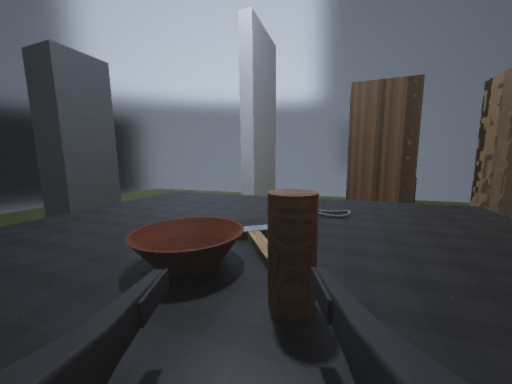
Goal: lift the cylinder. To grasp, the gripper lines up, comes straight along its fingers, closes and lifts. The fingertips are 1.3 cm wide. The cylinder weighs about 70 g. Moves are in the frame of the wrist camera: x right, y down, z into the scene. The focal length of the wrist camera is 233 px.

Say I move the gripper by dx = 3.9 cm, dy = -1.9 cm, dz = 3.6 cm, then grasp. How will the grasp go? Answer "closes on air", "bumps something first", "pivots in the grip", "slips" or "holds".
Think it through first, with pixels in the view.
Open fingertips: (236, 236) and (350, 235)
Their height above the table: 6.1 cm
Way in: clear.
The fingers overlap it by 1.5 cm from their tips.
Width at the pads: 3.7 cm
Once gripped, the pads press on it about 15° from head-on.
Weight: about 70 g
Center of mass: (292, 250)
The pads can hold that.
Answer: holds
